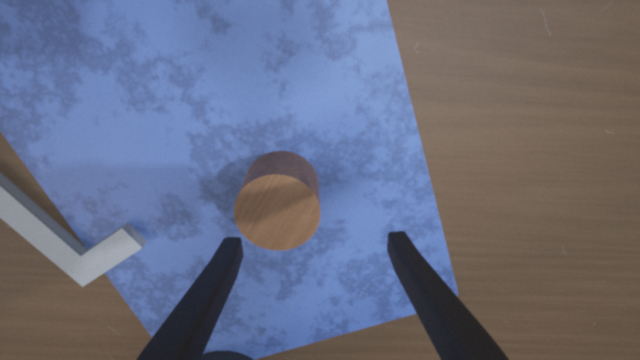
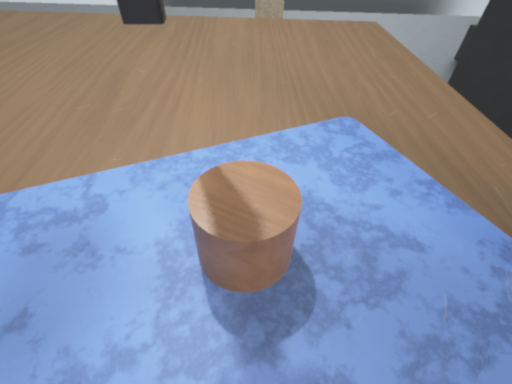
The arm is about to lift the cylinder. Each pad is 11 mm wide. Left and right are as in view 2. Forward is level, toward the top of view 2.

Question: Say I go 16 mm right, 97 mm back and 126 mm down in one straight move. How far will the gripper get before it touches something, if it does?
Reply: About 111 mm
